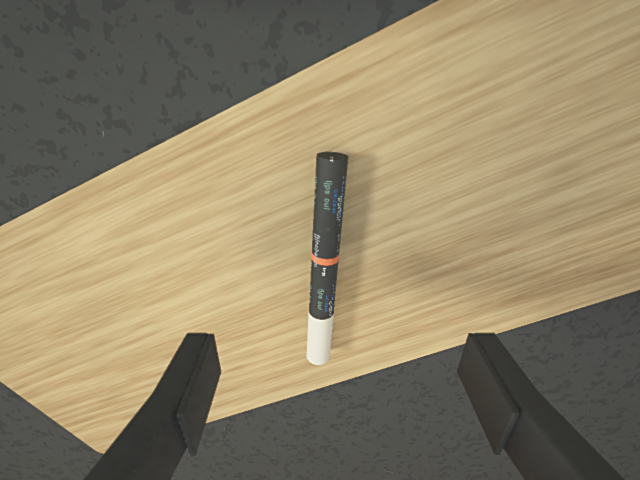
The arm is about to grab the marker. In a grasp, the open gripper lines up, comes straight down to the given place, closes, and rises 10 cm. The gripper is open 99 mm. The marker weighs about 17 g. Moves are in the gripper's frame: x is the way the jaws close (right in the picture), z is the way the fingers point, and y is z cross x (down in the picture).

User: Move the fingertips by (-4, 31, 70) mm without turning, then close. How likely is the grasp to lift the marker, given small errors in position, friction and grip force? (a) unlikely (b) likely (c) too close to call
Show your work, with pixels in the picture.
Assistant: Open fingertips: (247, 302) and (402, 302)
Their height above the table: 6 mm
Way in: clear.
The fingers overlap it by 10 mm from their tips.
Width at the pads: 15 mm
Once gripped, the pads press on it head-on.
Weight: about 17 g
Center of mass: (324, 273), 25 mm horizontally from the middle of where it's gripped
The pads can hold that.
Answer: b

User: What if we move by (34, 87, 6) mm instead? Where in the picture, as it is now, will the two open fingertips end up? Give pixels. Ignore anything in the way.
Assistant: (304, 456) and (483, 455)

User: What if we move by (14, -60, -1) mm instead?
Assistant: (235, 218) and (546, 219)
